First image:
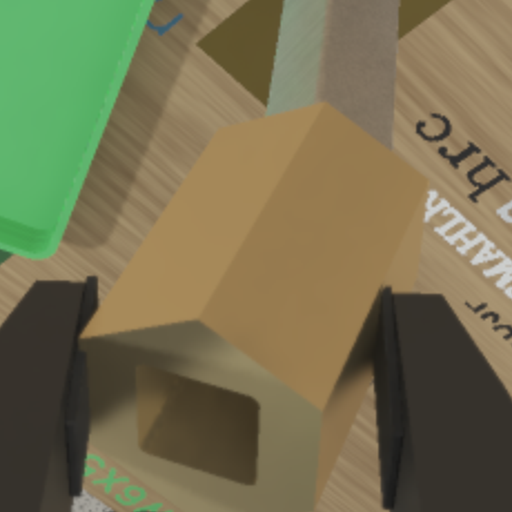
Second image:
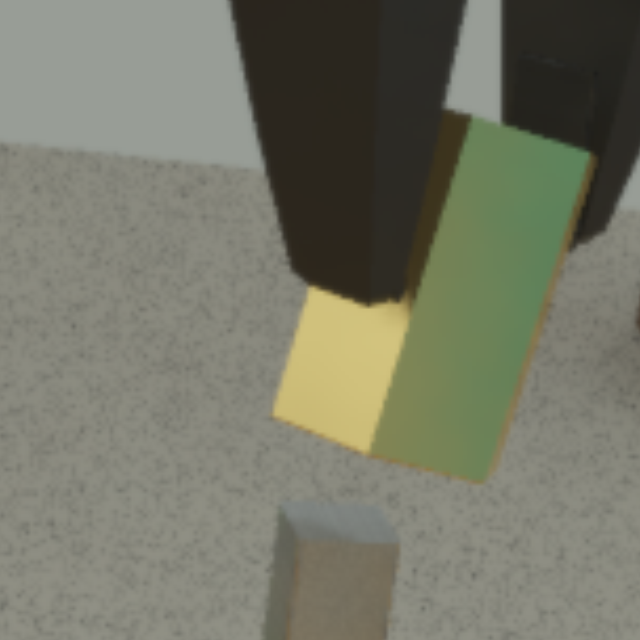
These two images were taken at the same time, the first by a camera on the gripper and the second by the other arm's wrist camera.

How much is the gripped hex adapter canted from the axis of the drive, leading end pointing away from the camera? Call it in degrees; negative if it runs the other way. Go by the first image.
-1

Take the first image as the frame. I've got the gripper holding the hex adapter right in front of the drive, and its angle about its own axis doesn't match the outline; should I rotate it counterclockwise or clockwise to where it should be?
Rotate it 36° clockwise.

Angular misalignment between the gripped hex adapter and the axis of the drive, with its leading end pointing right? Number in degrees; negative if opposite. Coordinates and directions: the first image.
15

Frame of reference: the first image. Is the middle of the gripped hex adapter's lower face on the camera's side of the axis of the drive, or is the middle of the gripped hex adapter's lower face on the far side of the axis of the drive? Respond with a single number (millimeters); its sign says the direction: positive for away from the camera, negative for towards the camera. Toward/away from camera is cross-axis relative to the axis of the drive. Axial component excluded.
-5.2

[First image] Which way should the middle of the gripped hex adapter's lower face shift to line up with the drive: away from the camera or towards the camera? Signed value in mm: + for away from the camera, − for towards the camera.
5.2

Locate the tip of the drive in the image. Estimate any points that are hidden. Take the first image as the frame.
(322, 177)

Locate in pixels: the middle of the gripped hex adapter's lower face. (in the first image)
(319, 201)

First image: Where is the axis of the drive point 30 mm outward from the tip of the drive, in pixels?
(305, 342)

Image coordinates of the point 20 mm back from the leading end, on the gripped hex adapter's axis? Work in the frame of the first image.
(260, 309)

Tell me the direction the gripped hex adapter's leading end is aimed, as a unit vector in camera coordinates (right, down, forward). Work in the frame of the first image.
[0.38, -0.58, 0.72]

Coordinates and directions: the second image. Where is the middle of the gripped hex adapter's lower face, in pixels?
(385, 446)

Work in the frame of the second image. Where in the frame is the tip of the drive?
(340, 521)

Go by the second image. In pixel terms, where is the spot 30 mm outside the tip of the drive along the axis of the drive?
(374, 280)

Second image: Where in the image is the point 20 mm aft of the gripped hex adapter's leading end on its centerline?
(437, 280)

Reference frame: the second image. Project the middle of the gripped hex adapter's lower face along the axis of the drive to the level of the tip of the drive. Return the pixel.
(372, 536)

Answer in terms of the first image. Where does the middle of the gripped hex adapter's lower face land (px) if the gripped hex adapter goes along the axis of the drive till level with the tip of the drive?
(325, 144)

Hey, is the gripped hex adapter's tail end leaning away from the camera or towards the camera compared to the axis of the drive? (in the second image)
away

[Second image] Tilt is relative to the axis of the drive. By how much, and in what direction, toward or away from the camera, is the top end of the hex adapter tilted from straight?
12° away from the camera

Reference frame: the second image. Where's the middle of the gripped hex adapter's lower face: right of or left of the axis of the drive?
right

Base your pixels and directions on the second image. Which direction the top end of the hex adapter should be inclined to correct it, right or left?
It should be inclined to the left.
